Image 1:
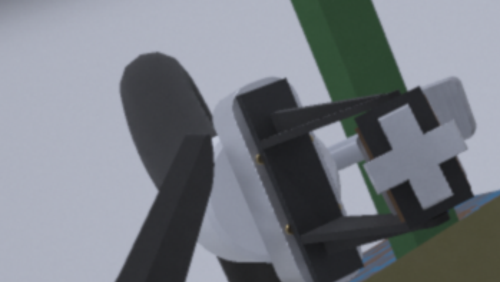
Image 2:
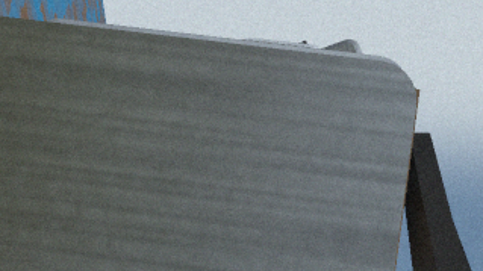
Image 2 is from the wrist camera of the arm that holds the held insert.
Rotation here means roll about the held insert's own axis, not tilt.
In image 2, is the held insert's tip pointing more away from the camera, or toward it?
away
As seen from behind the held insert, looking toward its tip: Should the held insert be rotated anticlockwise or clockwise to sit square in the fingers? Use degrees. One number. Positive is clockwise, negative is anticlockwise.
-5
